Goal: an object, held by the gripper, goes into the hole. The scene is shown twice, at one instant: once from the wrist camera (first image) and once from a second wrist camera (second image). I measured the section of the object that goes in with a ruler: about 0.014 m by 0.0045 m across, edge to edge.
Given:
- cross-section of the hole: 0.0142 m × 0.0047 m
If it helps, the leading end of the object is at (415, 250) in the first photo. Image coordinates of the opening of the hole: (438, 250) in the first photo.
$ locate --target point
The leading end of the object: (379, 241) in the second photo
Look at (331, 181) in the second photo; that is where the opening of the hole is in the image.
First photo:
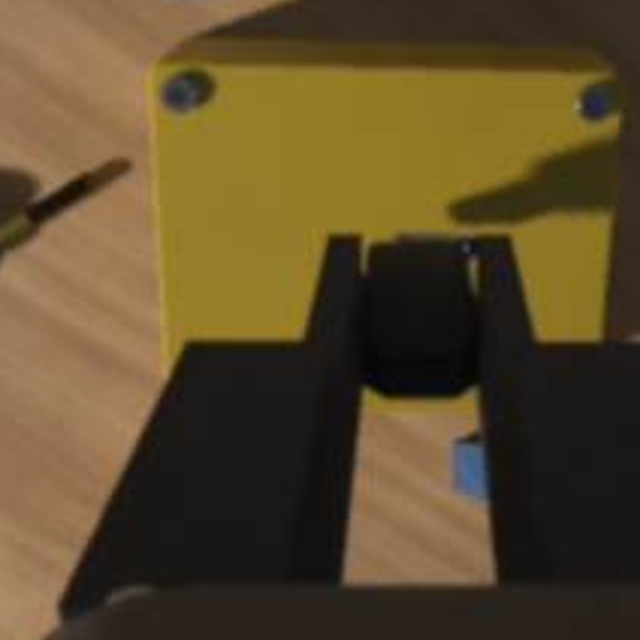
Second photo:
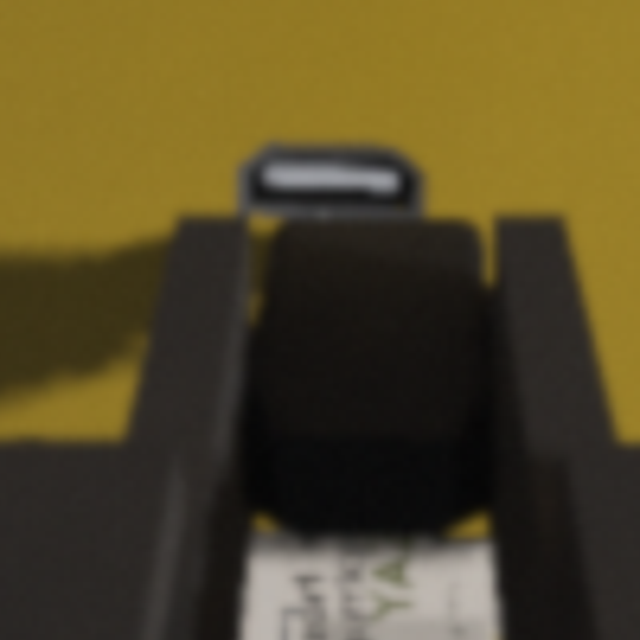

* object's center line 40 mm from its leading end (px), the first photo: (420, 351)
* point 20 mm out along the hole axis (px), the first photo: (443, 291)
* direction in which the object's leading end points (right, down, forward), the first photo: [-0.02, -0.35, 0.94]
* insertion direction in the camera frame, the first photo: [-0.03, -0.33, 0.94]
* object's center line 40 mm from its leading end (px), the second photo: (368, 437)
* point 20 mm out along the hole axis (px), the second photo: (320, 261)
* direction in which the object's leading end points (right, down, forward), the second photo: [0.02, -0.32, 0.95]
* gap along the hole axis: 7.7 mm
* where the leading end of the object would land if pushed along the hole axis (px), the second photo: (382, 211)
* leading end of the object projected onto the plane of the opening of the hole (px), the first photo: (414, 236)
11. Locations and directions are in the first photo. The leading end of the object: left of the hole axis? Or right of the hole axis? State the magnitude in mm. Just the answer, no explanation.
left, 4.1 mm
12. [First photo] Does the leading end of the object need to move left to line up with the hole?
no
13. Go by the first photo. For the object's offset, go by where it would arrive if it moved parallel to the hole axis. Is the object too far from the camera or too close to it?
Too close to the camera, by 3.1 mm.
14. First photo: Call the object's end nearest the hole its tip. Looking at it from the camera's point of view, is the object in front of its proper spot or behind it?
front
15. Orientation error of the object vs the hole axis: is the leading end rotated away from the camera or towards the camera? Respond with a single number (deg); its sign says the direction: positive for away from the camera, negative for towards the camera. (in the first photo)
-0.7
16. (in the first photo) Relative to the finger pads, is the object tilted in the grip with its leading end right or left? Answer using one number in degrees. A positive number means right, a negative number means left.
-1.2
